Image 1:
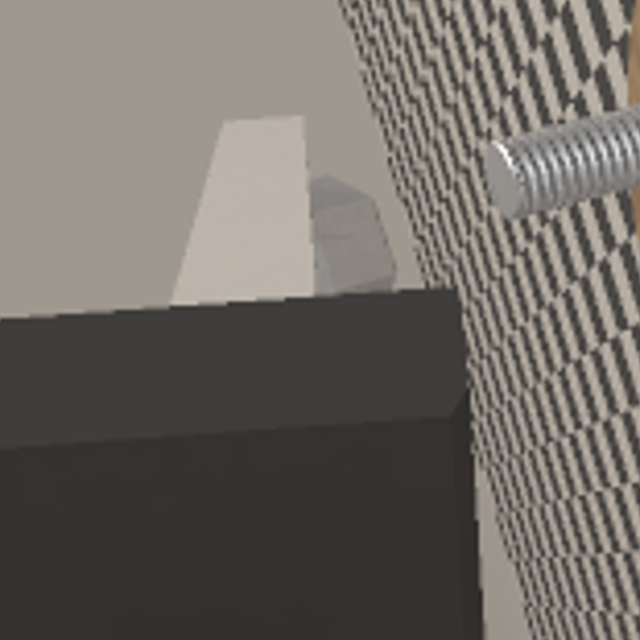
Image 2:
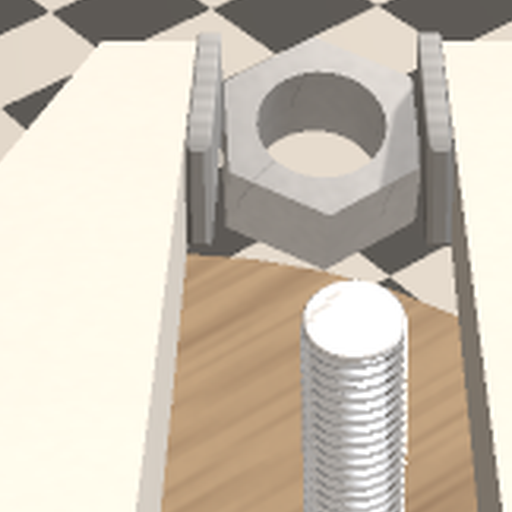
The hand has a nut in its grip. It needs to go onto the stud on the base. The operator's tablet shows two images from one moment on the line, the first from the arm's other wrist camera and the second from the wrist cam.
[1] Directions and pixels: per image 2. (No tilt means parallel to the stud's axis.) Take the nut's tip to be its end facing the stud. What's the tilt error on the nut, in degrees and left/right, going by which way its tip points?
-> 4° left
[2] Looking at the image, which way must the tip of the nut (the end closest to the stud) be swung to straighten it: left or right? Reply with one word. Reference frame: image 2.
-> right
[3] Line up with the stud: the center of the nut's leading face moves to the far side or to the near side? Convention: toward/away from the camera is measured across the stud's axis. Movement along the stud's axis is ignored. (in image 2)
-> far side
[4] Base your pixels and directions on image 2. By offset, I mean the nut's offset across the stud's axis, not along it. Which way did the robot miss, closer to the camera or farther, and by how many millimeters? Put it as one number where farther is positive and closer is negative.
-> -0.8 mm
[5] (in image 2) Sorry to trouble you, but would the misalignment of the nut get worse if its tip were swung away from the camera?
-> Yes
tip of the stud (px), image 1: (500, 181)
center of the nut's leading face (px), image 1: (358, 249)
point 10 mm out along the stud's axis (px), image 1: (370, 214)
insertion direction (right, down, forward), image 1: [0.92, -0.23, 0.31]
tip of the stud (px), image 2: (354, 318)
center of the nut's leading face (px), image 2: (316, 182)
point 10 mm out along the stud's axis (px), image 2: (354, 190)
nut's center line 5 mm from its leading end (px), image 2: (321, 124)
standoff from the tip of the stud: 11.4 mm
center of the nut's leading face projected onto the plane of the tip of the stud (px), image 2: (318, 329)
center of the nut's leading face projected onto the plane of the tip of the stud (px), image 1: (506, 210)
